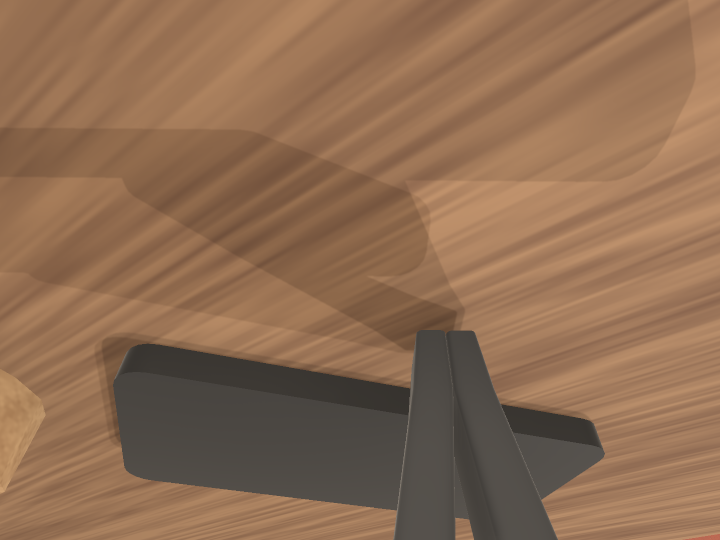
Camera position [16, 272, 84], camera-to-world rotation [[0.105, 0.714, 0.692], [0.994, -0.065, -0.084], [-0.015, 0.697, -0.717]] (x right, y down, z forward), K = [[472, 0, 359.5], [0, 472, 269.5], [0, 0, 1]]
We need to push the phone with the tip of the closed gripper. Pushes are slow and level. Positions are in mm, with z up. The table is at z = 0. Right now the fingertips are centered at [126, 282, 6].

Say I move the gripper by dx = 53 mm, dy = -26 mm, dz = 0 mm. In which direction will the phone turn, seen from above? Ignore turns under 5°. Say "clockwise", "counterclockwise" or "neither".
neither

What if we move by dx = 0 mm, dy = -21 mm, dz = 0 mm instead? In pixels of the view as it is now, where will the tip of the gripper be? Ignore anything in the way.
[368, 356]

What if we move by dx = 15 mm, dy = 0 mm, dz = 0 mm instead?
[441, 382]

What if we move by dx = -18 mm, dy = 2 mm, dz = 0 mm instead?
[451, 310]

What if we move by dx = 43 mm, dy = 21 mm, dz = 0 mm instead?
[501, 424]
